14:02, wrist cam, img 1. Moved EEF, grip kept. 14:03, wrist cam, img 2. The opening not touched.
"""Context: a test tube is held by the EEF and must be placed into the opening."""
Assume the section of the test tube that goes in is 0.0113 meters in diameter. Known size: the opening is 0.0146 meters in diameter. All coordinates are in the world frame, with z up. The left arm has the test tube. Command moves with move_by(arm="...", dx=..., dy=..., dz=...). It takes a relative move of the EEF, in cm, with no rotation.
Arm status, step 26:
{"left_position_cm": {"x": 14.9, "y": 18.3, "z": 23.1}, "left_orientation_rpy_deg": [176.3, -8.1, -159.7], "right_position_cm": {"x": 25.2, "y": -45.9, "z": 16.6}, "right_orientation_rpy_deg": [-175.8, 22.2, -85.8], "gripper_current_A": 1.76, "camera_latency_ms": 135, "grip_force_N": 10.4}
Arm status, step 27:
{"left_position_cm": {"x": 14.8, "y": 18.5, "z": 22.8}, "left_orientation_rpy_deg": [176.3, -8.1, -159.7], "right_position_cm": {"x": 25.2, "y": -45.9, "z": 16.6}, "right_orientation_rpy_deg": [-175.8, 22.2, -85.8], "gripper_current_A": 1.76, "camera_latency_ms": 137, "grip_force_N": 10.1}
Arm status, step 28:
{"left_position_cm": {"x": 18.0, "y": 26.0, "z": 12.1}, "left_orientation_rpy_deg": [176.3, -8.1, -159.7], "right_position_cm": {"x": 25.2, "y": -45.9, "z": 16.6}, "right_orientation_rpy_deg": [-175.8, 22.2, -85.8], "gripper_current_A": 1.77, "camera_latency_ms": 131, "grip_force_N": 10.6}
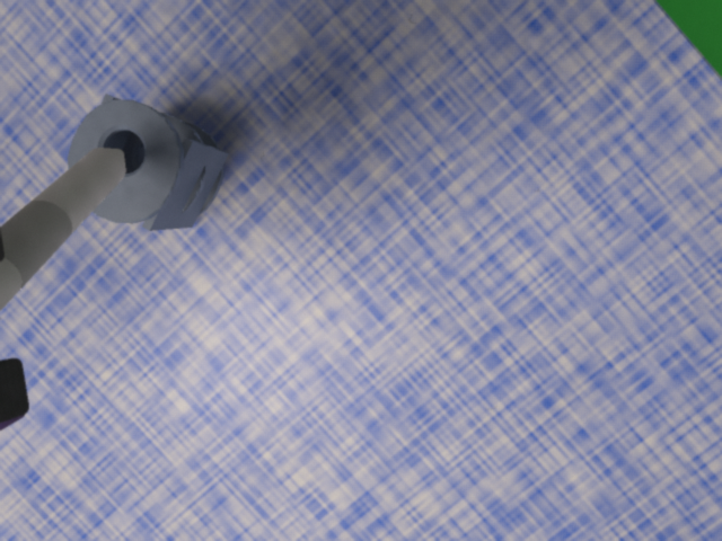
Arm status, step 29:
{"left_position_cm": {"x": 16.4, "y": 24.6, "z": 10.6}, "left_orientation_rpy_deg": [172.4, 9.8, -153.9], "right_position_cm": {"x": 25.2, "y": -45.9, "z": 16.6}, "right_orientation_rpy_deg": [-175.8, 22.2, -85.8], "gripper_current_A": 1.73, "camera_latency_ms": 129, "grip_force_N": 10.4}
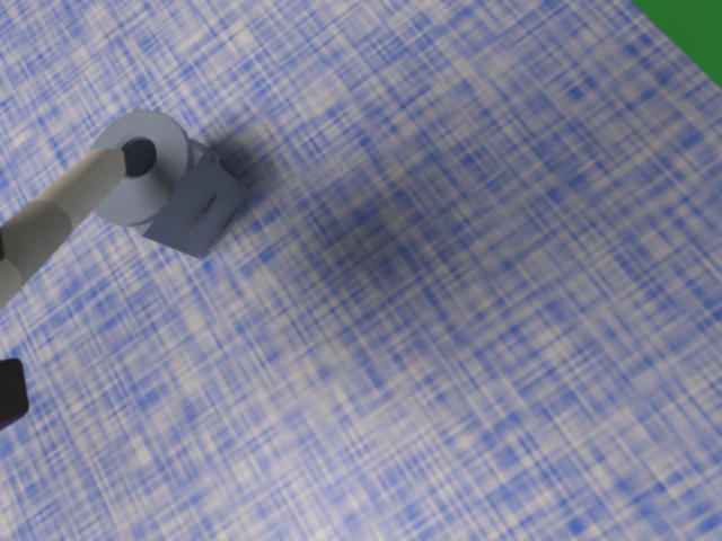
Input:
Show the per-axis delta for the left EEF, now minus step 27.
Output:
{"x": 1.6, "y": 6.1, "z": -12.2}
